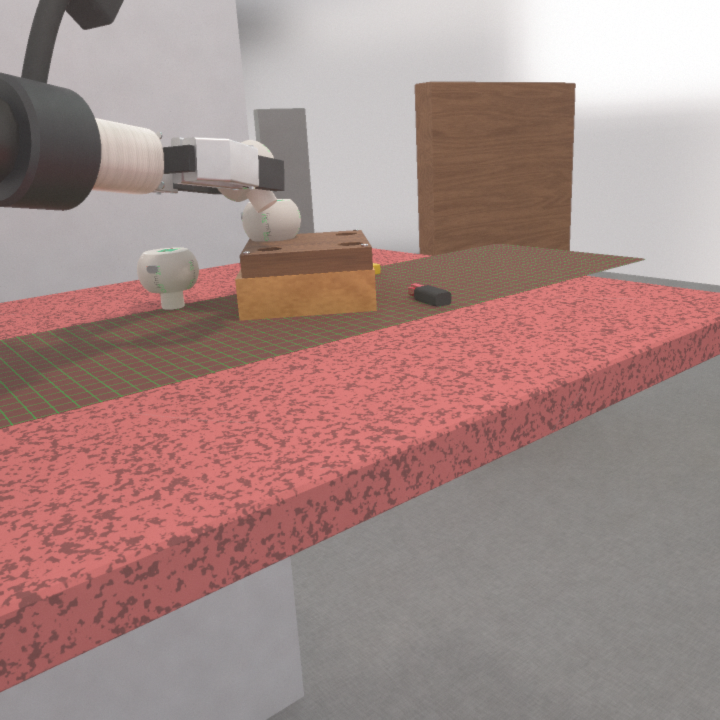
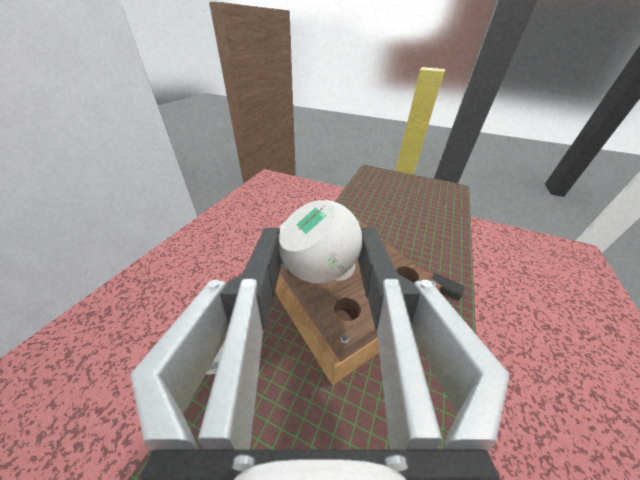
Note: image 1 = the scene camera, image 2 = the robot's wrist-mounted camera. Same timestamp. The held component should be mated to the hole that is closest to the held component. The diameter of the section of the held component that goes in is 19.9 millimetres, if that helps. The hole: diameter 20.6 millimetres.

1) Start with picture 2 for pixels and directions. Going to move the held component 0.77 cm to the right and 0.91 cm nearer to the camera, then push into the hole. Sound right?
Not yet. Swing the held component's top 29° to the right and 13° further from the camera, pivoting on its tip. Then make that move, and push it straight in.

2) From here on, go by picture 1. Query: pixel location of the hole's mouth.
(269, 249)

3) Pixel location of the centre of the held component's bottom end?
(267, 206)

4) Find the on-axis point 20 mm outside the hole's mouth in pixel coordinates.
(267, 224)

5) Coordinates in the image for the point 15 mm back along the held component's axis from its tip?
(257, 190)

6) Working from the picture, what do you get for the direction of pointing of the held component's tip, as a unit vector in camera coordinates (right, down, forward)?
[0.54, 0.84, 0.09]

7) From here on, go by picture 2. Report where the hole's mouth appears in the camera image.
(347, 308)

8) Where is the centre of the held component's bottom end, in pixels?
(342, 269)

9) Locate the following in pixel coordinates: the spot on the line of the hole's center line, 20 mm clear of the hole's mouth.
(350, 292)

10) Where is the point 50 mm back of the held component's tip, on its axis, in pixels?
(306, 224)

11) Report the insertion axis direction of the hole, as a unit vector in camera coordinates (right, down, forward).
[-0.03, 0.76, 0.65]

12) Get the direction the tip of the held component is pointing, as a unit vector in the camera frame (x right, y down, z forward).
[0.49, 0.60, 0.64]

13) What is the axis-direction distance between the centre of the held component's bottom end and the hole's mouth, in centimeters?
3.34 cm

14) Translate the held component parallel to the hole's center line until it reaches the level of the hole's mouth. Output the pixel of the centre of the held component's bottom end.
(339, 297)

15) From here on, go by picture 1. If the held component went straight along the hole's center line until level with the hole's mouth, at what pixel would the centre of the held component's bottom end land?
(271, 247)

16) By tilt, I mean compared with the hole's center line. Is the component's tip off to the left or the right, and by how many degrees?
The right, 28°

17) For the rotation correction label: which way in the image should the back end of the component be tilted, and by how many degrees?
Right, 28°
